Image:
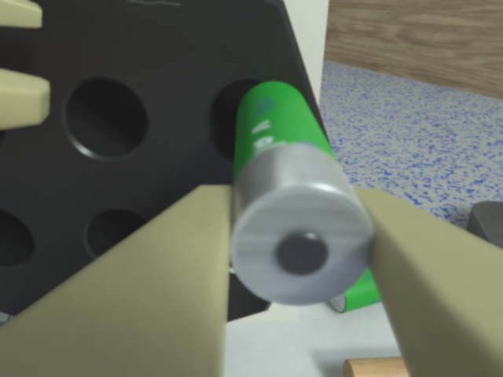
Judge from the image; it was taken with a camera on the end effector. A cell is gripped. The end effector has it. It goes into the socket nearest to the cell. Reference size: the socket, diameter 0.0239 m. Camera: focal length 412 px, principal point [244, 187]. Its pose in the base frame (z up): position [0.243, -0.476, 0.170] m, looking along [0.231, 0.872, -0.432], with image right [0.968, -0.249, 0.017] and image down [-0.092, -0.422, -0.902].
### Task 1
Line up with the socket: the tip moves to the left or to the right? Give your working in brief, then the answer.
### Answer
Tip at [272, 116], socket at [248, 123]
Gap along the axis ≈ 0.2 mm
Pushed straight in, it lands at [272, 116]
Its miss has a component of 24.9 px to the right
Scale that way ≈ 3.36 px/mm
Offset = 24.9 / 3.36 = 7.4 mm
Answer: left
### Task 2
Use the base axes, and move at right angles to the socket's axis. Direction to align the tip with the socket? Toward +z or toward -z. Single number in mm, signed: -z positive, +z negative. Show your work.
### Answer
Move to the right ≈ -7.4 mm, along [0.96, -0.25, 0.15]
Move further from the camera ≈ 1.1 mm, along [0.14, -0.04, -0.99]
z: -7.4 × 0.15 + 1.1 × -0.99 = -2.2 mm
Answer: 2.2
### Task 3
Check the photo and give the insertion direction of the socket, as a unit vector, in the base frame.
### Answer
[0.25, 0.97, 0.00]
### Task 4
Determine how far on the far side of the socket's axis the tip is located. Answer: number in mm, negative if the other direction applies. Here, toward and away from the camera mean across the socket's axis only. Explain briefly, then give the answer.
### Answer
Tip at [272, 116], socket at [248, 123]
Gap along the axis ≈ 0.2 mm
Pushed straight in, it lands at [272, 116]
Its miss has a component of 3.7 px nearer to the camera
Scale that way ≈ 3.25 px/mm
Offset = 3.7 / 3.25 = 1.1 mm
Answer: -1.1
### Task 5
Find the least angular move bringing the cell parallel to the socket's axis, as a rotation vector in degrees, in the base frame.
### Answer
[0, 0, 0]
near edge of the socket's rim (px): [242, 83]
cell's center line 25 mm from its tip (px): [278, 145]
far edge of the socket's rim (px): [253, 160]
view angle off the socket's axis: 17 degrees
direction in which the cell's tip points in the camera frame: [0.00, -0.43, 0.90]
